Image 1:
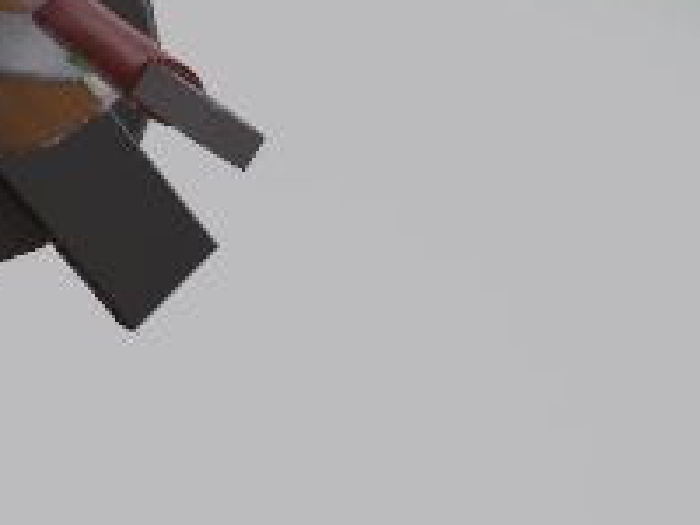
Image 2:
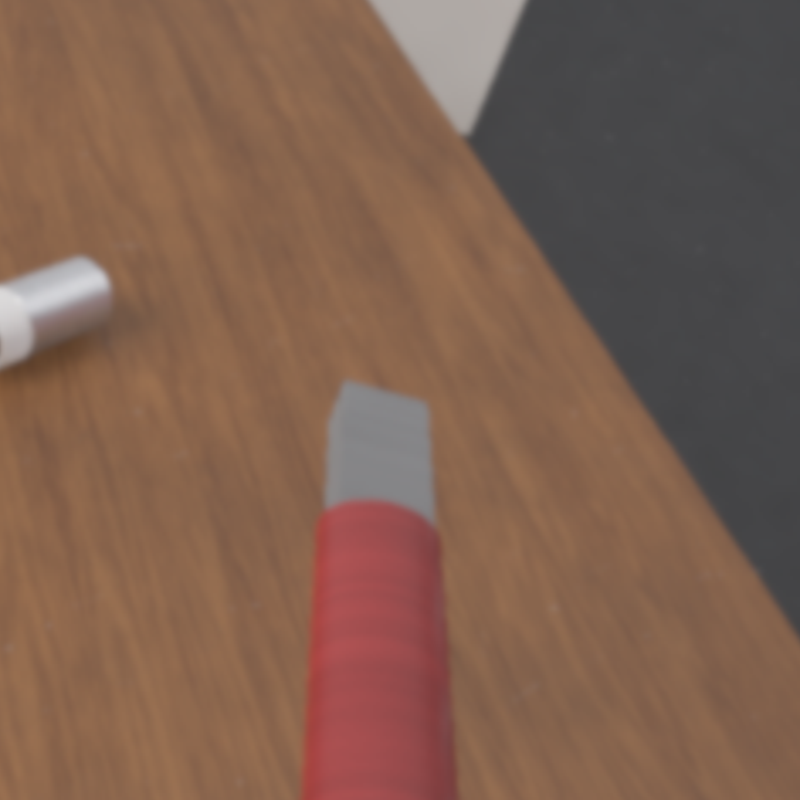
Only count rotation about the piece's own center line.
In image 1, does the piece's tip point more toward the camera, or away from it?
toward
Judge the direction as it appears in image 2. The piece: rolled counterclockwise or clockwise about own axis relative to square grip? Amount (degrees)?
19 deg clockwise
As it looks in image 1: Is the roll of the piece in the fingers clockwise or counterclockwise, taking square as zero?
counterclockwise
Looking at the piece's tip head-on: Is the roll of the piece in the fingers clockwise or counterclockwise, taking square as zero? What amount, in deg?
19 deg counterclockwise
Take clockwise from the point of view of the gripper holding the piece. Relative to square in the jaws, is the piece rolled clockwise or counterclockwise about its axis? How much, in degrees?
19 deg clockwise
